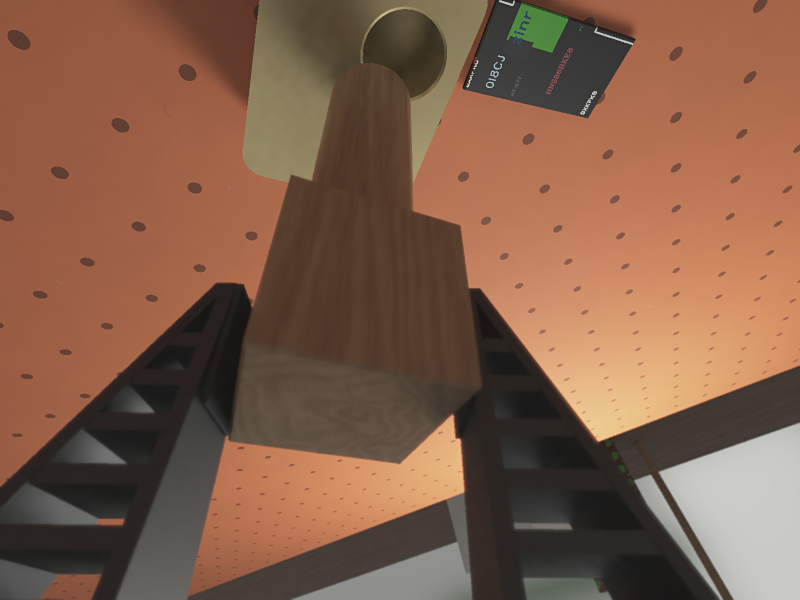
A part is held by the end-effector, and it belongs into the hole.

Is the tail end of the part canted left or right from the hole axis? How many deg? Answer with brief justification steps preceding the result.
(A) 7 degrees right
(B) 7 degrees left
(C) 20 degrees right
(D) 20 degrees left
Leading end at [371, 102]
50 mm back along its center line: [361, 202]
If it were straight, that would be at [385, 192]
The difference has a component of 26.0 px left
At about 4.25 px/mm, that's 26.0 / 4.25 = 6.1 mm
Its tail end leans asin(6.1 / 50) = 7° that way, so its leading end points right
Final answer: B
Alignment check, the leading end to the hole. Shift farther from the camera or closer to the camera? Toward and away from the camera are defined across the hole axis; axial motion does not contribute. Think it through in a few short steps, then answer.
Leading end at [371, 102], hole at [404, 58]
Gap along the axis ≈ 5.7 mm
Pushed straight in, it lands at [370, 94]
Its miss has a component of 25.9 px farther from the camera
Scale that way ≈ 3.37 px/mm
Offset = 25.9 / 3.37 = 7.7 mm
Final answer: Closer
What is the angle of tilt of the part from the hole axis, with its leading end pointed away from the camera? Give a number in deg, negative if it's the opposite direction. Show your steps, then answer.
Leading end at [371, 102]
50 mm back along its center line: [361, 202]
If it were straight, that would be at [385, 192]
The difference has a component of 3.9 px farther from the camera
At about 3.67 px/mm, that's 3.9 / 3.67 = 1.1 mm
Its tail end leans asin(1.1 / 50) = 1° that way, so its leading end points closer to the camera
Final answer: -1
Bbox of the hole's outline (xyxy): [363, 9, 444, 99]
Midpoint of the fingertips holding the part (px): [351, 306]
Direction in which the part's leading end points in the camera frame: [0.00, -0.77, 0.64]
